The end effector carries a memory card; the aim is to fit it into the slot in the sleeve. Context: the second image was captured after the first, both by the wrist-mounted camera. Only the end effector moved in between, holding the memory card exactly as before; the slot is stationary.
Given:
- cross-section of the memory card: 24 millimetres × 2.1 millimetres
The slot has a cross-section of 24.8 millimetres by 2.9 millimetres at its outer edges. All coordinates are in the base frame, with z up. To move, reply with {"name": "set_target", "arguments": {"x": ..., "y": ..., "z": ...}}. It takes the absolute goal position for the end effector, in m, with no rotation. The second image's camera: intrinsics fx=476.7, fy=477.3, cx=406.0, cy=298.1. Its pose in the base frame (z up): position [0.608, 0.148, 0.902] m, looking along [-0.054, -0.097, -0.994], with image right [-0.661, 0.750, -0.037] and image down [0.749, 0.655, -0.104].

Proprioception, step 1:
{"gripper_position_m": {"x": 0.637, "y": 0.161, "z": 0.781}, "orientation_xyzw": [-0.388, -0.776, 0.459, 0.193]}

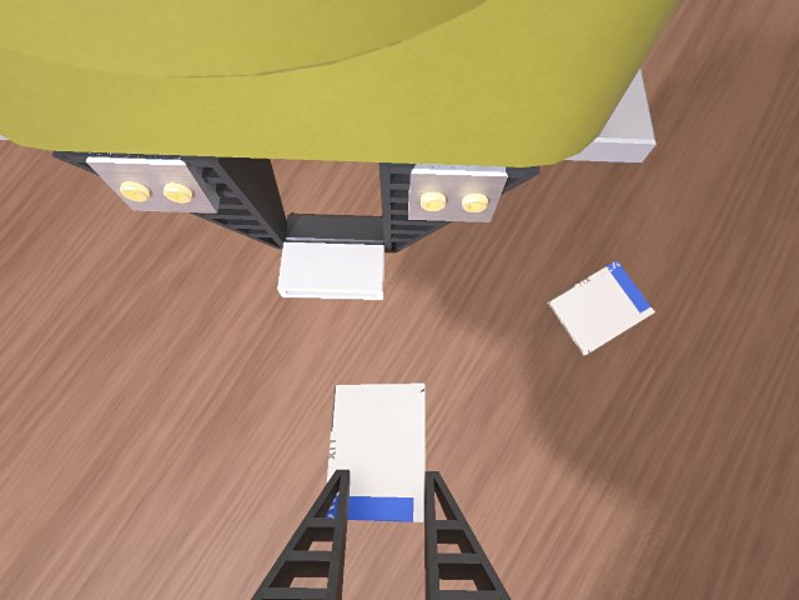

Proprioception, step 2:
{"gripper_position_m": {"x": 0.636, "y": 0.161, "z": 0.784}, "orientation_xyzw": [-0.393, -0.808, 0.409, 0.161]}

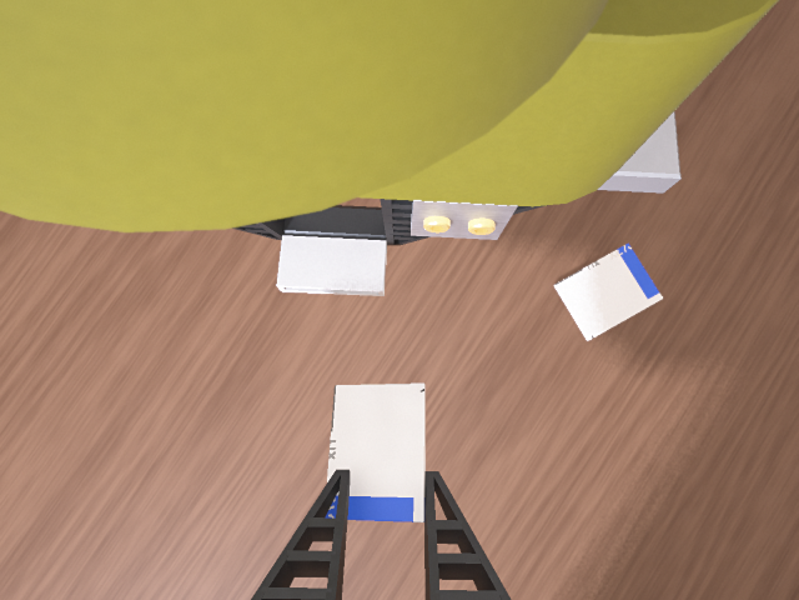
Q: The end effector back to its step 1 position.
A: {"name": "set_target", "arguments": {"x": 0.637, "y": 0.161, "z": 0.781}}
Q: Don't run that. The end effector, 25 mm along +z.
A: {"name": "set_target", "arguments": {"x": 0.636, "y": 0.161, "z": 0.809}}
